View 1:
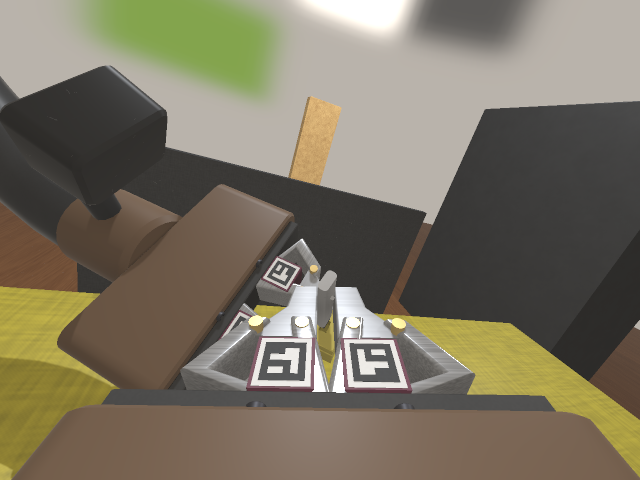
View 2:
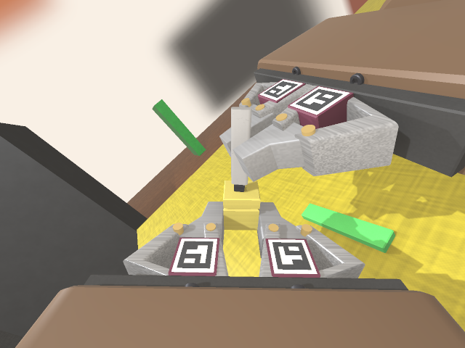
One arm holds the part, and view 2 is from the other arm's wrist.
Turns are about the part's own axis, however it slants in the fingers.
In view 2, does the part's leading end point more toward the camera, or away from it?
away

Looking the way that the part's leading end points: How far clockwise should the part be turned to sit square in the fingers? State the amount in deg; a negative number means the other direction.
-32

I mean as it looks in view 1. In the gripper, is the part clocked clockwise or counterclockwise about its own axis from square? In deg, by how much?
clockwise, 32°

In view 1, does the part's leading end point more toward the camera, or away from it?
away

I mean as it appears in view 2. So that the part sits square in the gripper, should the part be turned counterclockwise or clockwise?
counterclockwise

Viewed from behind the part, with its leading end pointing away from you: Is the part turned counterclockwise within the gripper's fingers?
no
